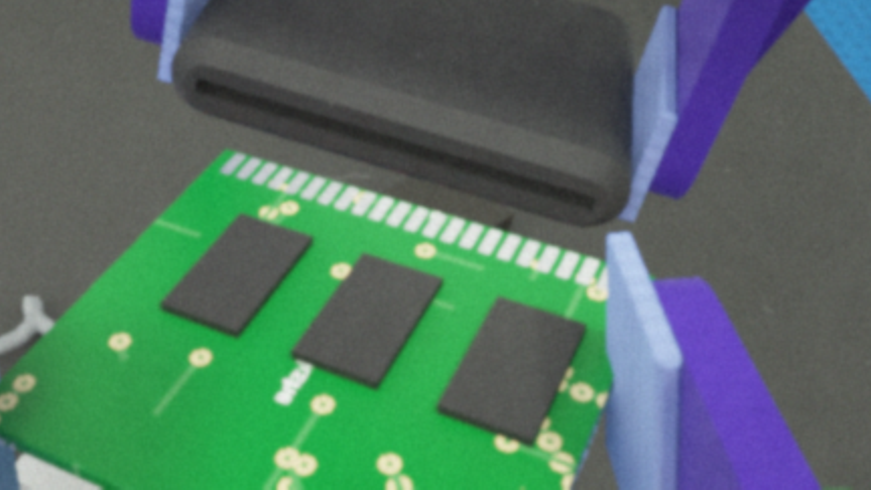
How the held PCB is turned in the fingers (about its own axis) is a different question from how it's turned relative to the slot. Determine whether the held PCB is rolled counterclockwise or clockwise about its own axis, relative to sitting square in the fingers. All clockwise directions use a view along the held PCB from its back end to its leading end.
clockwise
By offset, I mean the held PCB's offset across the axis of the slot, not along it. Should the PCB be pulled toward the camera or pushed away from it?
pushed
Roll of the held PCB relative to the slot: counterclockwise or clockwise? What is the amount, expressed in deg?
counterclockwise, 13°
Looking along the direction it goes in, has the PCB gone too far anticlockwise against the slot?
Yes
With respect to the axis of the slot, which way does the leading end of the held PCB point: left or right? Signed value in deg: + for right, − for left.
14
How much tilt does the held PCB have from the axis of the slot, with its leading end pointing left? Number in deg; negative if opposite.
-14
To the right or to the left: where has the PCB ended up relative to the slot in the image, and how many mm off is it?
To the right, 5 mm
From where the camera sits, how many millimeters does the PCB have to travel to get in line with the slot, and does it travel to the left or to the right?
5 mm, to the left
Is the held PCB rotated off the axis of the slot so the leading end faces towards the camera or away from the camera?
towards
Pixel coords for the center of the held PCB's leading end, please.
[424, 213]
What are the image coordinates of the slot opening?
[392, 144]
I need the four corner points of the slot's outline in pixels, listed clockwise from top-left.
[197, 77], [598, 198], [592, 212], [194, 92]
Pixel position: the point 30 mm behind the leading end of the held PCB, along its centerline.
[281, 418]
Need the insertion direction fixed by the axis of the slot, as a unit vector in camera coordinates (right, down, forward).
[0.22, -0.45, 0.87]
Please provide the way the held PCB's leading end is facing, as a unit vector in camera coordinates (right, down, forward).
[0.46, -0.41, 0.79]
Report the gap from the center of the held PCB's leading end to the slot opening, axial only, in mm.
16 mm
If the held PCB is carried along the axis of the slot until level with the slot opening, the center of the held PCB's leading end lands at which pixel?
[446, 126]
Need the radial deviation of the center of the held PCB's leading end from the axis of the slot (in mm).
7 mm
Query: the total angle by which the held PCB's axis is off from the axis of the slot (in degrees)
15°
